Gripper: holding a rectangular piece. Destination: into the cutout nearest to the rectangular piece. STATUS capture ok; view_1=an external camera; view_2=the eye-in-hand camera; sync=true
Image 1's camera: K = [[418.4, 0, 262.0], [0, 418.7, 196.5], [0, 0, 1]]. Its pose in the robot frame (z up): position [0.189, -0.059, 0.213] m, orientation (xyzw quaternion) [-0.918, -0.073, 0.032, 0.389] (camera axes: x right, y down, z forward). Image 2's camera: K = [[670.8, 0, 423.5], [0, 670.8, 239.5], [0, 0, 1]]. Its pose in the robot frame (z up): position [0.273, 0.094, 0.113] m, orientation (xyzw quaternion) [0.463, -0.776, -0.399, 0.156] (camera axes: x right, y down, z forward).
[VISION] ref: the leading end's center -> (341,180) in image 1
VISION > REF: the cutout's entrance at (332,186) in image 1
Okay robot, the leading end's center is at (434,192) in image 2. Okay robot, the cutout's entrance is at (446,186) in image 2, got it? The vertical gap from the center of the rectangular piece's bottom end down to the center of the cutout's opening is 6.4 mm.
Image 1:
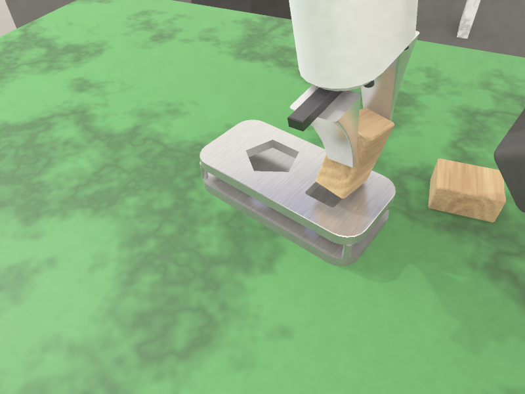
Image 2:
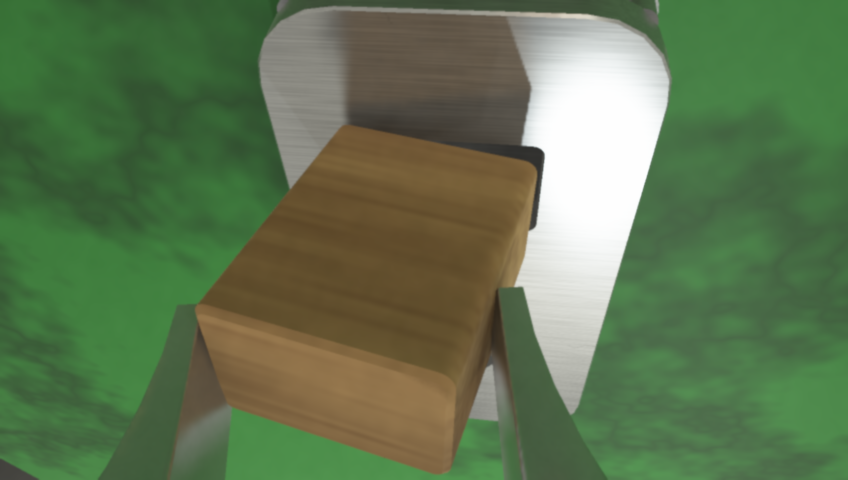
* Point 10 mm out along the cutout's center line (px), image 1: (334,174)
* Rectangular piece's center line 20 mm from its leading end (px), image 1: (353,155)
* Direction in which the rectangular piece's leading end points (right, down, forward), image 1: [-0.23, 0.75, 0.62]
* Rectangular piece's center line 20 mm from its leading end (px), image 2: (391,271)
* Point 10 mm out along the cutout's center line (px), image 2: (440,227)
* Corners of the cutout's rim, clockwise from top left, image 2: (347,135), (546,146), (535,232), (362,220)
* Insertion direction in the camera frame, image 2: [0.13, -0.76, 0.63]
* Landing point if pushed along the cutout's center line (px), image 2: (439,166)
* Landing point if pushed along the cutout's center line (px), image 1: (340,188)
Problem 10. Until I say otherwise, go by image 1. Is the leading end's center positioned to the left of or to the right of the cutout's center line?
Right
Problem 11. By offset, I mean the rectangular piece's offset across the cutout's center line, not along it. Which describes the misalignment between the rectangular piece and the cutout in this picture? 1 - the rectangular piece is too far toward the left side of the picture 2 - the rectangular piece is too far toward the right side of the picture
2
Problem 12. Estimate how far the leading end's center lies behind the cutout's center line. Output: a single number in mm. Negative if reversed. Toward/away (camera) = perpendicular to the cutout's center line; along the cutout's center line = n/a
-1
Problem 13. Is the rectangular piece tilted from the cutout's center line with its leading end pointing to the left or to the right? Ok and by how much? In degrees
Left, 12°
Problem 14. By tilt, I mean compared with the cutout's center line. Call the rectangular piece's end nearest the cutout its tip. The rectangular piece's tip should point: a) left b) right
b
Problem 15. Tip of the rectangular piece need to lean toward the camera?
No
